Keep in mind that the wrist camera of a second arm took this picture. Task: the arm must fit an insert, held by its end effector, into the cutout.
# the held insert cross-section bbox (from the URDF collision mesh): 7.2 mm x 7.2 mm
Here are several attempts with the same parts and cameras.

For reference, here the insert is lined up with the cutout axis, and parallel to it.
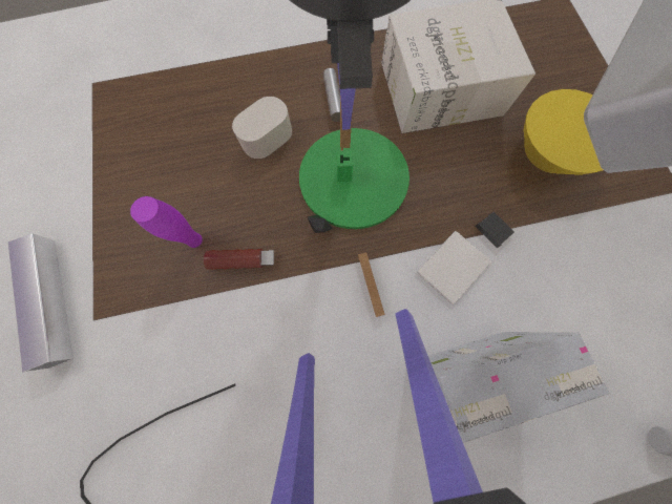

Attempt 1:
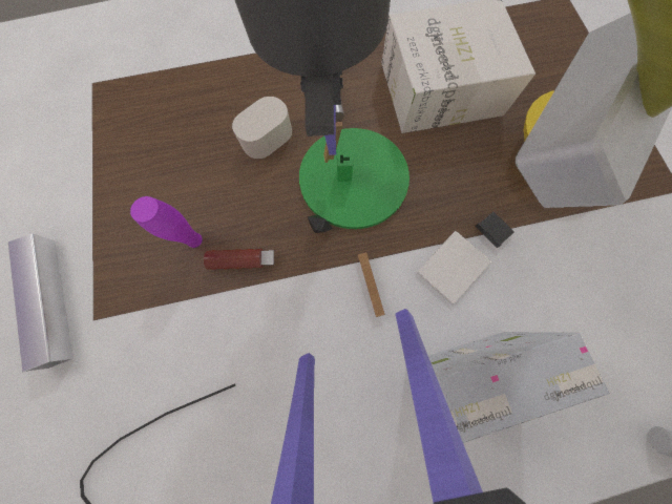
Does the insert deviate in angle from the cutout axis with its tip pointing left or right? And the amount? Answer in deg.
left, 7°

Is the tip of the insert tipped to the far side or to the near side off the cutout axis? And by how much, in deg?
far side, 10°

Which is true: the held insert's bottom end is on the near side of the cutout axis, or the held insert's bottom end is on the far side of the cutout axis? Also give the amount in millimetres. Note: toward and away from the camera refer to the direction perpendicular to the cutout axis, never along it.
far side, 0.4 mm
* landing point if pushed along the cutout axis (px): x=328, y=158

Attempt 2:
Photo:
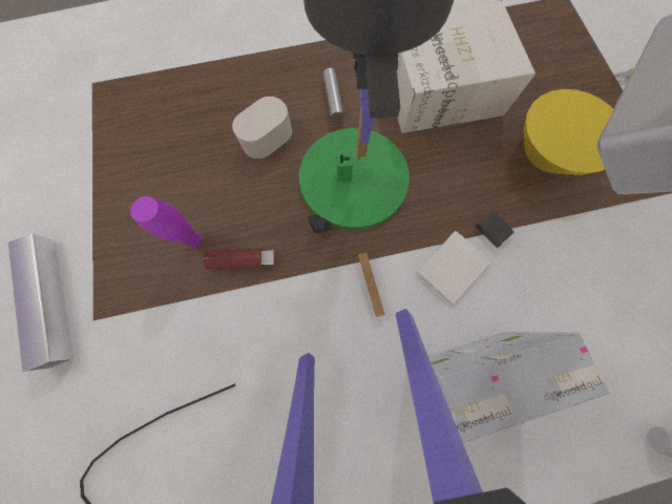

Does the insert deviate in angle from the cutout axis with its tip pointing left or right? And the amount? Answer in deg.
0°

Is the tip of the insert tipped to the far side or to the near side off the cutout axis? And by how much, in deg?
far side, 3°
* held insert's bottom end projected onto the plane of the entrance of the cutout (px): x=360, y=159

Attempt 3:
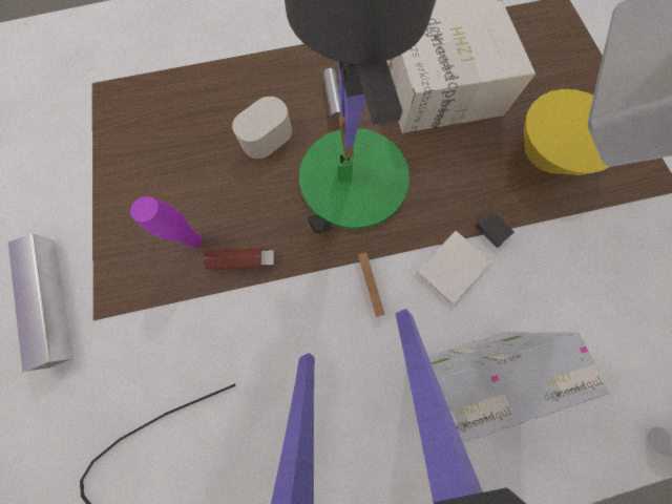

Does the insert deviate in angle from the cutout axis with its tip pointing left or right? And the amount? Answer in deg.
right, 4°

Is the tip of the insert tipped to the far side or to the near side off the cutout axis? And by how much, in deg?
far side, 9°

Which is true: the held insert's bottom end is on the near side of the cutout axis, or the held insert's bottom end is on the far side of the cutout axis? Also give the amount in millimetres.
far side, 0.5 mm
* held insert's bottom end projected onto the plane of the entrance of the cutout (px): x=349, y=158
